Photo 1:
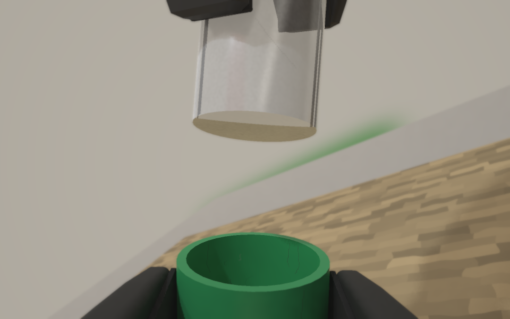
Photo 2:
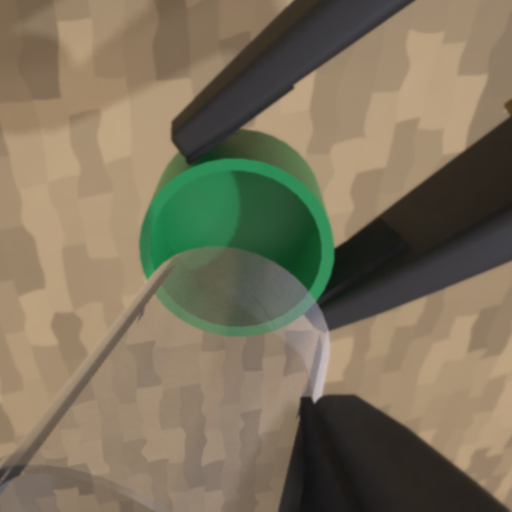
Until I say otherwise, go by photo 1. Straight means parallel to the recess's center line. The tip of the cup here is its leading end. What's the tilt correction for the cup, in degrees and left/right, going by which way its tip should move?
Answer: 4° right

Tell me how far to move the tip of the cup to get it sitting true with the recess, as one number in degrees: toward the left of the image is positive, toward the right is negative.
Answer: -4°

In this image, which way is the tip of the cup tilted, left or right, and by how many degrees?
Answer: Left, 4 degrees

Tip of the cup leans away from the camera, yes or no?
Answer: No

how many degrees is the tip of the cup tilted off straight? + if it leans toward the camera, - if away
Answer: +14°

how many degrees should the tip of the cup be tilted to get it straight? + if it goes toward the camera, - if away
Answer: -14°
